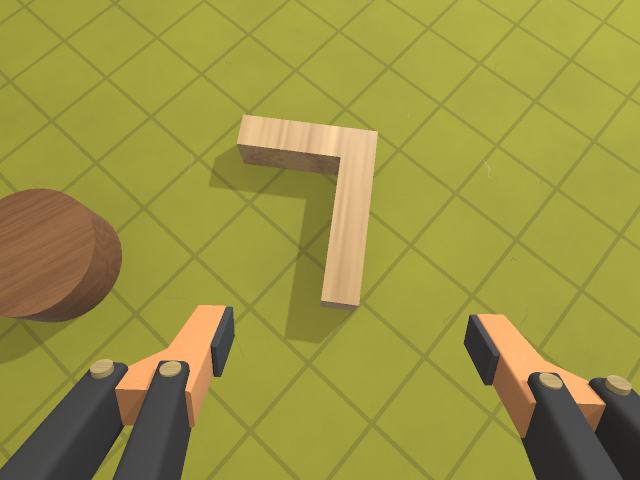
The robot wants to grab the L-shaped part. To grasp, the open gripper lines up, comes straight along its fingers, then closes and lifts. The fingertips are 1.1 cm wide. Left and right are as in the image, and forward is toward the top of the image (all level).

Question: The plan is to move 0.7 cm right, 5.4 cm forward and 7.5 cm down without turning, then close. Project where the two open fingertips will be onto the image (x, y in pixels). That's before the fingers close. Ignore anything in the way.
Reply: [282, 228] and [415, 233]

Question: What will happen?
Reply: It's held firmly, and lifts cleanly.
